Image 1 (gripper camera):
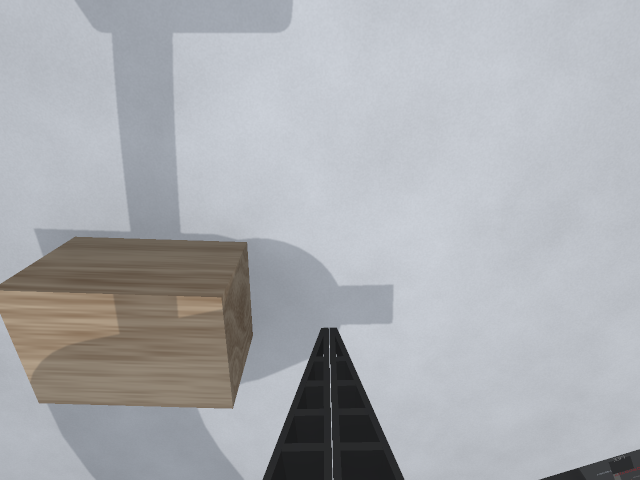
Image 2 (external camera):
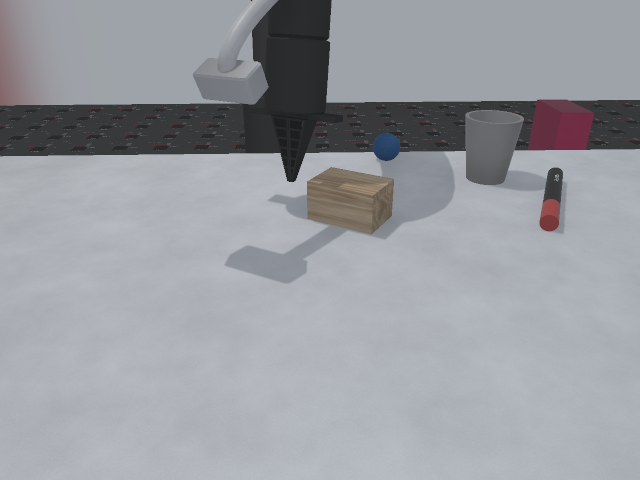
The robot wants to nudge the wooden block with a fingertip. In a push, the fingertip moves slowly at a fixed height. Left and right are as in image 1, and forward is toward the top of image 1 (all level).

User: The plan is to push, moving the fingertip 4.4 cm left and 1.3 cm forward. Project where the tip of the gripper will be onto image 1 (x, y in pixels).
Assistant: (200, 302)

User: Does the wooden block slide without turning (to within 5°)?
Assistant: No

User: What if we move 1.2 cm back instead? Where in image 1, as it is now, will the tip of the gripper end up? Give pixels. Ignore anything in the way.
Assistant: (328, 359)

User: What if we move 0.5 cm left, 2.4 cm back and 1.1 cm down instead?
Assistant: (315, 362)

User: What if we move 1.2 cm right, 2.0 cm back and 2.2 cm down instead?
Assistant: (355, 337)

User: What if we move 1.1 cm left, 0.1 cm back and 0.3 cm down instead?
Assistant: (297, 330)
